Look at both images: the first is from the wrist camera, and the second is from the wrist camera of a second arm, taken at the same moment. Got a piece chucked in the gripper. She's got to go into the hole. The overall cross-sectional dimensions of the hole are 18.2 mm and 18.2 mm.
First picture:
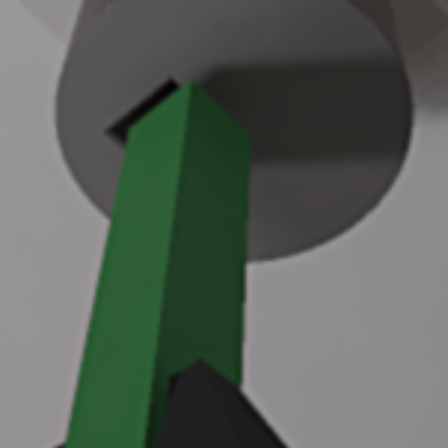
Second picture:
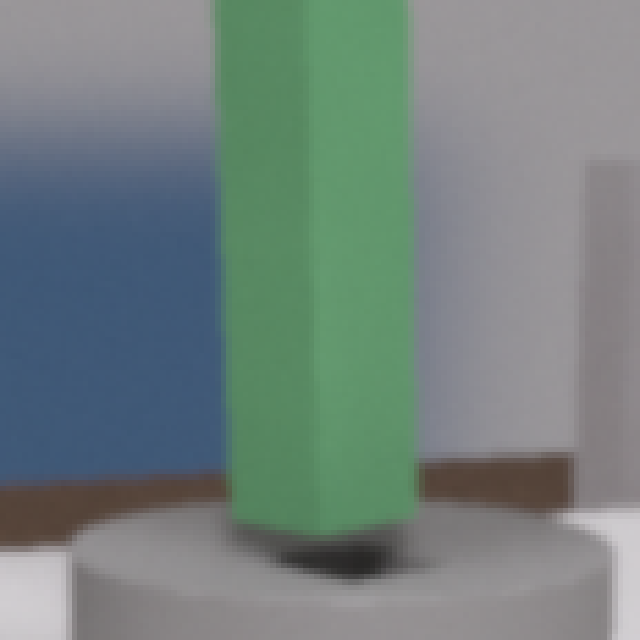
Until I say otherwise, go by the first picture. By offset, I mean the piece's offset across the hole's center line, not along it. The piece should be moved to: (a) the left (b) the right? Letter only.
a
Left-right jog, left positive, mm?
3.7 mm
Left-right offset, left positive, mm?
-3.7 mm
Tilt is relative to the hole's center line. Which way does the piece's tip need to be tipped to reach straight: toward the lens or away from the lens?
Toward the lens, by 2°.
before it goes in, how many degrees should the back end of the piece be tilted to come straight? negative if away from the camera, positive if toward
-2°
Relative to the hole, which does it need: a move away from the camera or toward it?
away
